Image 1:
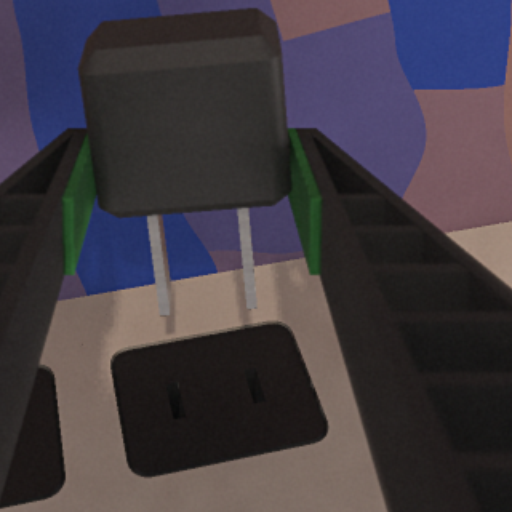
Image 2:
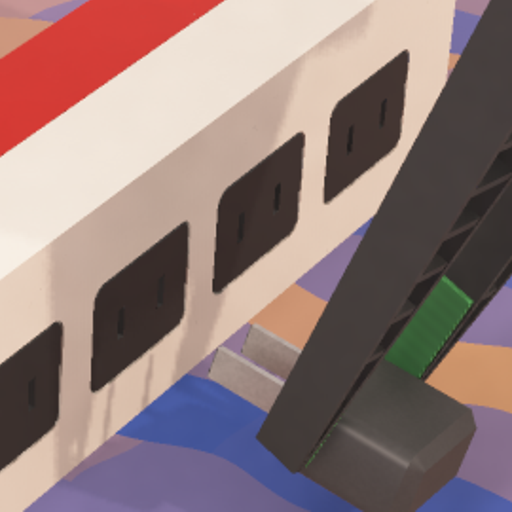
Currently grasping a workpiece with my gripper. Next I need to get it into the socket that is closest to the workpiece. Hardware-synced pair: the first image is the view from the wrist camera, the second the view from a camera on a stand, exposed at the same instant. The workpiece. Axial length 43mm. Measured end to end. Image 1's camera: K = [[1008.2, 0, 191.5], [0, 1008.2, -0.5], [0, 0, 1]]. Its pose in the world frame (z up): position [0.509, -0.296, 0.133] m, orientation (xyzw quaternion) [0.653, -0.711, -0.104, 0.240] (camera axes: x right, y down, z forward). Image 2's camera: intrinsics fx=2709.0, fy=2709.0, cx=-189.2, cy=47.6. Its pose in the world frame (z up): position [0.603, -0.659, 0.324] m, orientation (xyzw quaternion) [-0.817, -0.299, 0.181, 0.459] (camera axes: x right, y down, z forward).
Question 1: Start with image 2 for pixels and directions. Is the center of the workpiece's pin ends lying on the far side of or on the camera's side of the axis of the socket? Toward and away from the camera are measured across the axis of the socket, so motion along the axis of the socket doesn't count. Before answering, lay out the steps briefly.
Image 2: tip at [230, 348], socket at [141, 307]
Image 1: tip at [208, 300], socket at [215, 392]
Let g be the gap along the axis, d the offset away from image 2's camera, and s the offset downward in image 2
s ≈ 0.1 mm
In image 2 it looks 17.6 mm out along the axis: 0.9 g + 0.44 d = 17.6
In image 1 it looks -0.6 mm across the axis (right is positive): -0.87 d + 0.49 s = -0.6
Solving: g = 19.2 mm, d = 0.7 mm
So: Far side
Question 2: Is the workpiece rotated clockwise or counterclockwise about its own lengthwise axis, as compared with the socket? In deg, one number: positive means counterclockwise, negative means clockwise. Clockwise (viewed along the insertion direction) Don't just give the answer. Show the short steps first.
Across its tip, its midline runs from [225, 362] to [235, 334]
Matched to the socket, that would run from [226, 361] to [233, 336]
So it's rolled about 12° clockwise
So: -12
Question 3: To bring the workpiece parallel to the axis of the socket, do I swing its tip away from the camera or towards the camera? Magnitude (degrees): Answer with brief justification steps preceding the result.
If it were straight, the workpiece would be seen about 66° from end-on
It's seen about 74° from end-on
Its rear end leans 74 - 66 = 8° away from the camera, so its tip points towards the camera
So: 8 degrees away
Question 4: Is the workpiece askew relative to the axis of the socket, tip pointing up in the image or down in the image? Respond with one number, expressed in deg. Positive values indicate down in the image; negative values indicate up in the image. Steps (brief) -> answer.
Tip at [230, 348]
30 mm back along its center line: [373, 433]
If it were straight, that would be at [375, 415]
The difference has a component of 17.7 px down in the image
At about 5.72 px/mm, that's 17.7 / 5.72 = 3.1 mm
Its rear end leans asin(3.1 / 30) = 6° that way, so its tip points up in the image
So: -6
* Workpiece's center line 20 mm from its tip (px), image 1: [195, 182]
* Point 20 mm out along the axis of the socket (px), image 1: [212, 298]
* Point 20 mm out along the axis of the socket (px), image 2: [232, 349]
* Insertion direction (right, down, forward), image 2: [-0.76, -0.32, 0.57]
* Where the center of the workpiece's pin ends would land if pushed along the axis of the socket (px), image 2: [142, 308]
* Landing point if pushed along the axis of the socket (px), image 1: [211, 390]
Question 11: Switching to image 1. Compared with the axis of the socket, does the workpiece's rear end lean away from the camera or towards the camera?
Away
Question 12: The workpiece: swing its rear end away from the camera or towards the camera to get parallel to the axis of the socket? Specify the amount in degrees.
9 degrees towards
